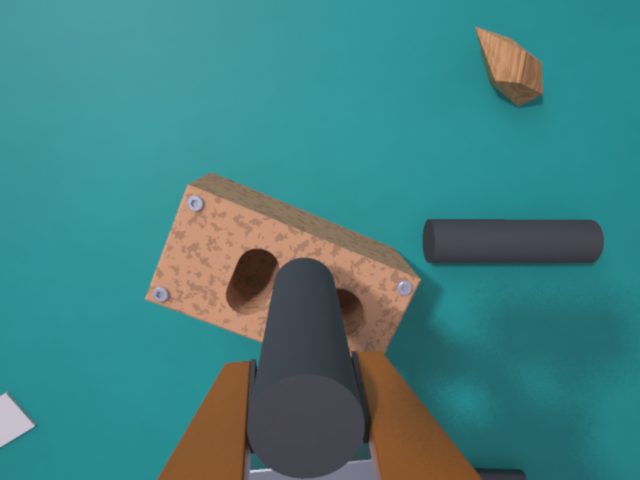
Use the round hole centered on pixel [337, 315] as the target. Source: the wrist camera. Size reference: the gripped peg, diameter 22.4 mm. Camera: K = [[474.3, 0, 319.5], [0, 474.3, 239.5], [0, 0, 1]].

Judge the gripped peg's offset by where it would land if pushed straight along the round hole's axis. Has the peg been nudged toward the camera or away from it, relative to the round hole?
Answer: Toward it

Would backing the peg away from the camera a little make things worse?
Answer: No

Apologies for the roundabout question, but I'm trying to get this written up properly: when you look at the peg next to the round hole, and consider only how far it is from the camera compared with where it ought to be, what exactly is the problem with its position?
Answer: It's too close to the camera

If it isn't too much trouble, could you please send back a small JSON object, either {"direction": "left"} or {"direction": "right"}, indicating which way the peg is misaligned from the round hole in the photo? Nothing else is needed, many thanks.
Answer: {"direction": "left"}

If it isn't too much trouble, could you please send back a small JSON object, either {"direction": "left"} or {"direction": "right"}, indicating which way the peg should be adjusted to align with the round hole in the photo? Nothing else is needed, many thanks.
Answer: {"direction": "right"}

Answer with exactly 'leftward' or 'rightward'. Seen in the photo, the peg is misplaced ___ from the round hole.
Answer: leftward
